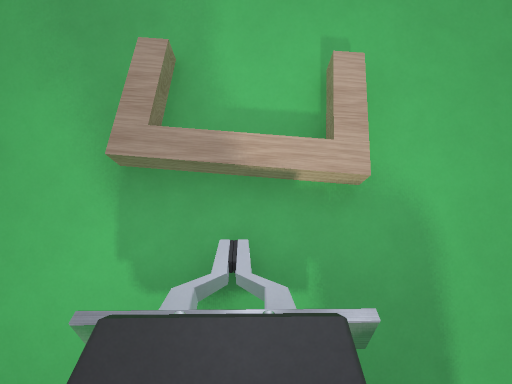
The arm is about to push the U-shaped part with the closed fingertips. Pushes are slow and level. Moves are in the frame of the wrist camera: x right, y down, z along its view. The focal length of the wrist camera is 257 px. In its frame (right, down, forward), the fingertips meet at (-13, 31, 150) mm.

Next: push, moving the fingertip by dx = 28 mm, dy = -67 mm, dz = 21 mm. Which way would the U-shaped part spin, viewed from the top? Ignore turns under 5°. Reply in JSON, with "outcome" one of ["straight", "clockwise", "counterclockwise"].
{"outcome": "counterclockwise"}

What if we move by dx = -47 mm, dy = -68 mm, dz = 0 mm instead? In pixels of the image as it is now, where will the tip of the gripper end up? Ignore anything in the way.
(153, 128)
